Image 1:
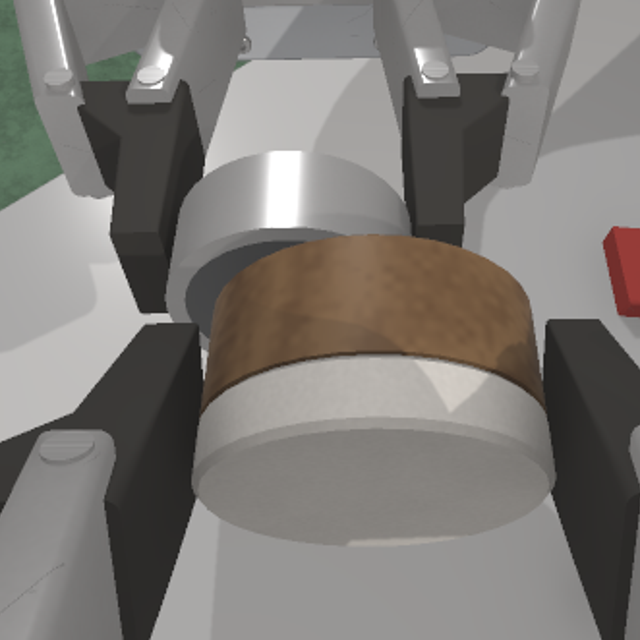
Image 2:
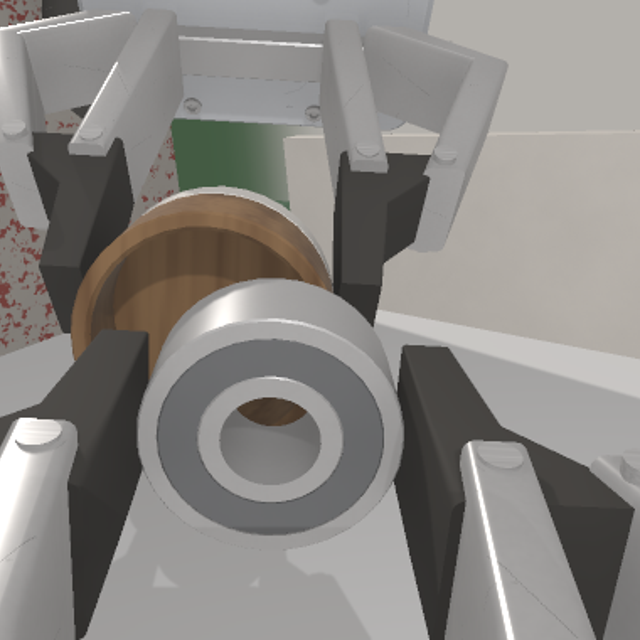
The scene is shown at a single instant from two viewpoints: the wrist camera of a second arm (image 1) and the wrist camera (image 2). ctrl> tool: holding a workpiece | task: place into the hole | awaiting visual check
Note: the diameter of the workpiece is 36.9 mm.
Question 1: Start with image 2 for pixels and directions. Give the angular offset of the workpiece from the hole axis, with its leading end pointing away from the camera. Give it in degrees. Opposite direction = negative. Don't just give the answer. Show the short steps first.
If it were straight, the workpiece would be seen about 26° from end-on
It's seen about 30° from end-on
Its tail end leans 30 - 26 = 4° further from the camera, so its leading end points nearer to the camera
Answer: -4
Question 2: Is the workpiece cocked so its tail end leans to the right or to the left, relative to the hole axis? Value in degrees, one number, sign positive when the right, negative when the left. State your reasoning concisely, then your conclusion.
Leading end at [273, 387]
10 mm back along its center line: [271, 423]
If it were straight, that would be at [270, 419]
The difference has a component of 2.3 px to the right
At about 6.95 px/mm, that's 2.3 / 6.95 = 0.3 mm
Its tail end leans asin(0.3 / 10) = 2° that way, so its leading end points to the left
Answer: 2
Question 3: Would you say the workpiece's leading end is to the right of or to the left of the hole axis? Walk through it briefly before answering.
Leading end at [273, 387], hole at [203, 342]
Gap along the axis ≈ 5.7 mm
Pushed straight in, it lands at [274, 372]
Its miss has a component of 75.8 px to the right
Scale that way ≈ 6.08 px/mm
Offset = 75.8 / 6.08 = 12.5 mm
Answer: right
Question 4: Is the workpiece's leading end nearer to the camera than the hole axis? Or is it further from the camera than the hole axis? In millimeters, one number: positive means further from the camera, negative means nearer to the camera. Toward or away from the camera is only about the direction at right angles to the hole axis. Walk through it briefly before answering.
Image 2: leading end at [273, 387], hole at [203, 342]
Image 1: leading end at [292, 307], hole at [373, 325]
Let g be the gap along the axis, d the offset away from image 2's camera, and s the offset to the right in image 2
s ≈ 12.5 mm
In image 2 it looks 2.9 mm out along the axis: 0.41 g + 0.91 d - 0.12 s = 2.9
In image 1 it looks 2.7 mm out along the axis: 0.87 g - 0.49 d - 0.08 s = 2.7
Solving: g = 5.6 mm, d = 2.3 mm
Answer: 2.3
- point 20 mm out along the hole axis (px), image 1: [372, 212]
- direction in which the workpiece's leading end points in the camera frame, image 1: [0.04, 0.75, -0.66]
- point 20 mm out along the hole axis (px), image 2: [182, 399]
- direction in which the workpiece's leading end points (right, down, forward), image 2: [0.00, -0.30, 0.95]
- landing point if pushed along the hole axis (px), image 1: [290, 341]
